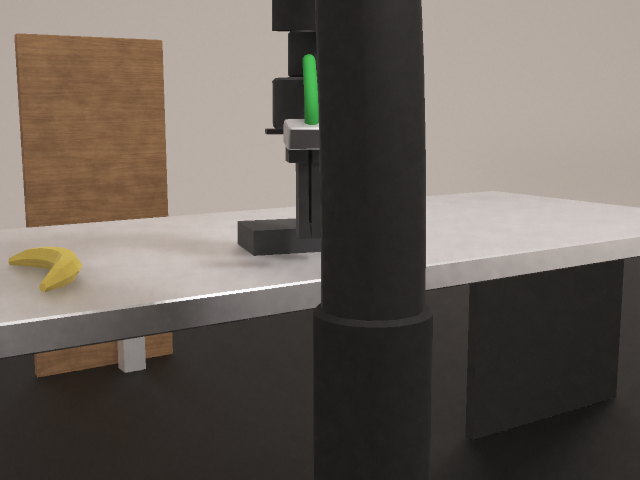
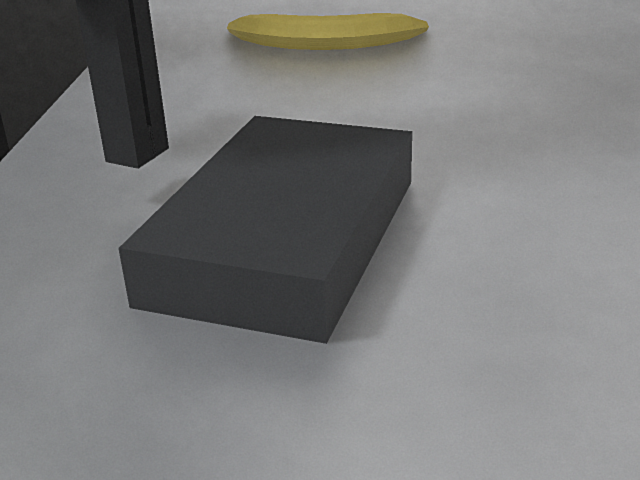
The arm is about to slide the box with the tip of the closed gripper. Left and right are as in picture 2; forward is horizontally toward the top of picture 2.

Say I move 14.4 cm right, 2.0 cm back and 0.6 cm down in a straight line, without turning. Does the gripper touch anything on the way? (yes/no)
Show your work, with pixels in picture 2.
Path of the gripper's tip: [137, 155] to [429, 175]
Height above the table: 2.5 cm to 1.9 cm
After 3.1 cm, a finger hits the box at [227, 142].
Answer: yes
